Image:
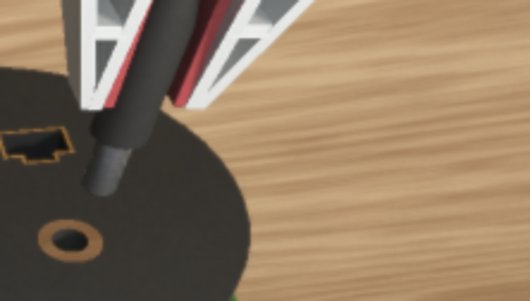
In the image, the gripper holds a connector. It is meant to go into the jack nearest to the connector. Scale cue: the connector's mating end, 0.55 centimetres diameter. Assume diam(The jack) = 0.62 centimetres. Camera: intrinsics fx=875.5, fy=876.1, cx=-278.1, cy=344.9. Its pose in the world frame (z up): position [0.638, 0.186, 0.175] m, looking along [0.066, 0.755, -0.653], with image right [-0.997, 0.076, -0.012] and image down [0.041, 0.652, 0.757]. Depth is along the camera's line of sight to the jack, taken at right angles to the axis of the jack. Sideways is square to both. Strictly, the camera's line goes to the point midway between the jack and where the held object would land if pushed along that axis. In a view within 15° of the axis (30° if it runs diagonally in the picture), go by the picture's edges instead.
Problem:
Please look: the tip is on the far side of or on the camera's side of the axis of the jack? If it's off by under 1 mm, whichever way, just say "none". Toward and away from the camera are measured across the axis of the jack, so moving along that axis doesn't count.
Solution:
Far side
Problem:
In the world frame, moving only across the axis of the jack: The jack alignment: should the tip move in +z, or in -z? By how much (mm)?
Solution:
+z, 1 mm
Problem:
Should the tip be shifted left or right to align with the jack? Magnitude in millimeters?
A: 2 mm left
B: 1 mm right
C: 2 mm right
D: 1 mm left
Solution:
A
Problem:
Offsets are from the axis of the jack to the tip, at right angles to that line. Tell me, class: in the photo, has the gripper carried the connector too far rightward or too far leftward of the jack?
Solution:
It has carried it too far rightward.
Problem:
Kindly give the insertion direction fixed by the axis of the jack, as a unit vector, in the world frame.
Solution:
[-0.04, 1.00, 0.00]
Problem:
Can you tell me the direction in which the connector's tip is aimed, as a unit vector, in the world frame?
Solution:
[0.06, 1.00, 0.01]
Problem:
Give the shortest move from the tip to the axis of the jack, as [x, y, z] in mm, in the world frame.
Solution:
[2.6, 0.1, 0.6]
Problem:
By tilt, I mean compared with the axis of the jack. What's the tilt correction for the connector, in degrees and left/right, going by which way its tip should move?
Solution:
5° right
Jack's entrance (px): [70, 240]
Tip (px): [97, 189]
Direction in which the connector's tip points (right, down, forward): [0.01, 0.66, 0.75]
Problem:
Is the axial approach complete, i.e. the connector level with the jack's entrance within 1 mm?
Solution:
No
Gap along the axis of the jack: 11 mm
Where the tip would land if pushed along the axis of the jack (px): [84, 236]
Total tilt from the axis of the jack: 6°
